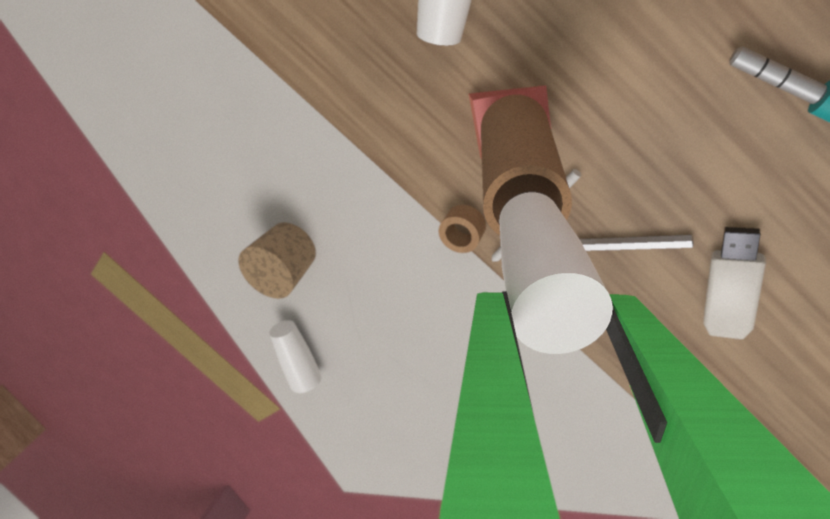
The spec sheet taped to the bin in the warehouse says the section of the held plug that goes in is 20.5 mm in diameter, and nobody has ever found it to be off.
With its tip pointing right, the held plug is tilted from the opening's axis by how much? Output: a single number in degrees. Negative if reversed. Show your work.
Tip at (528,219)
30 mm back along its center line: (548,277)
If it were straight, that would be at (539,280)
The difference has a component of 9.8 px right
At about 4.29 px/mm, that's 9.8 / 4.29 = 2.3 mm
Its back end leans asin(2.3 / 30) = 4° that way, so its tip points left
Final answer: -4

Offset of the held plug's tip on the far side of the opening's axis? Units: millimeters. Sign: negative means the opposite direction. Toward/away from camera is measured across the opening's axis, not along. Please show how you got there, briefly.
Tip at (528,219), opening at (527,205)
Gap along the axis ≈ 14.9 mm
Pushed straight in, it lands at (524,195)
Its miss has a component of 10.6 px toward the camera
Scale that way ≈ 2.92 px/mm
Offset = 10.6 / 2.92 = 3.6 mm
Final answer: -3.6

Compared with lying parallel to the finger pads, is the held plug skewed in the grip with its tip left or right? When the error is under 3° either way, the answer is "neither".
neither

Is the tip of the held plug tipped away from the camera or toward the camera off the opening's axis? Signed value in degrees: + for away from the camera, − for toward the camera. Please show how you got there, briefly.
Tip at (528,219)
30 mm back along its center line: (548,277)
If it were straight, that would be at (539,280)
The difference has a component of 1.6 px toward the camera
At about 3.42 px/mm, that's 1.6 / 3.42 = 0.5 mm
Its back end leans asin(0.5 / 30) = 1° that way, so its tip points away from the camera
Final answer: +1

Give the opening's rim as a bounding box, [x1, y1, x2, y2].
[492, 174, 562, 235]

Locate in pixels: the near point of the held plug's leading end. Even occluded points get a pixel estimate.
(524,193)

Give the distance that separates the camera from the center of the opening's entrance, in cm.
18.4 cm

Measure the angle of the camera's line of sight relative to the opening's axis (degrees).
28°

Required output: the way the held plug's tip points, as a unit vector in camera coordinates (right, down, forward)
[0.02, -0.53, 0.85]

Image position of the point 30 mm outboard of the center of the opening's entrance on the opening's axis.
(536,259)
